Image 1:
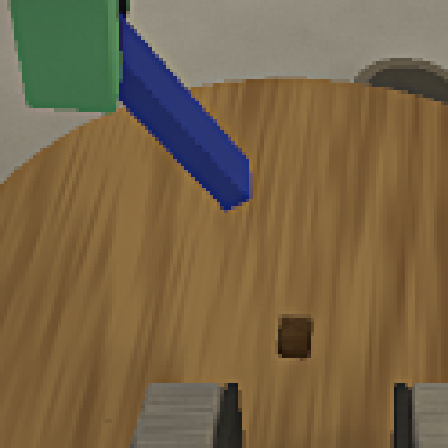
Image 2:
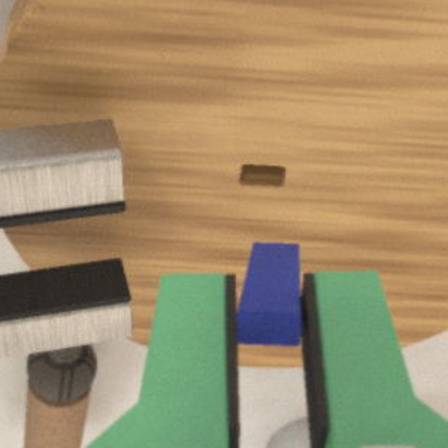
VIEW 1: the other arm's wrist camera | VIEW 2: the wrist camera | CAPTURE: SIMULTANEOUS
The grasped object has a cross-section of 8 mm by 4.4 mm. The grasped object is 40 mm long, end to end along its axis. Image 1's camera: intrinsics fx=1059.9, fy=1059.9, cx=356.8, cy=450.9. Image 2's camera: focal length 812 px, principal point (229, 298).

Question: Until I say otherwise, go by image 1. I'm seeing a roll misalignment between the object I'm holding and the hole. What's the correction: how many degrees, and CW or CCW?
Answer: 6° CW

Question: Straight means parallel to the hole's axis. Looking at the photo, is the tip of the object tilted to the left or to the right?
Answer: To the right.

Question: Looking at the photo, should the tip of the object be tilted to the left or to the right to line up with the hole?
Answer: To the left.

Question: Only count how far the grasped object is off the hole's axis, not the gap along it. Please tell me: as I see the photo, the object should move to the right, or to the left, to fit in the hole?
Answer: To the right

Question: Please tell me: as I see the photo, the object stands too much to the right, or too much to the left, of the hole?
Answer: Too much to the left

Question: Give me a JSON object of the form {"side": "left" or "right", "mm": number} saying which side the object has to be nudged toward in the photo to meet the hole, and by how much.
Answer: {"side": "right", "mm": 9.7}

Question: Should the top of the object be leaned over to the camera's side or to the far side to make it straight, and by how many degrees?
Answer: To the far side, 8 degrees.

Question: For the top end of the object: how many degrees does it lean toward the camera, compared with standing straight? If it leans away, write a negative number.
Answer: +8°

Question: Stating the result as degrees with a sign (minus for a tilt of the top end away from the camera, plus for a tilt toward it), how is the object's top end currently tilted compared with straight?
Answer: +8°
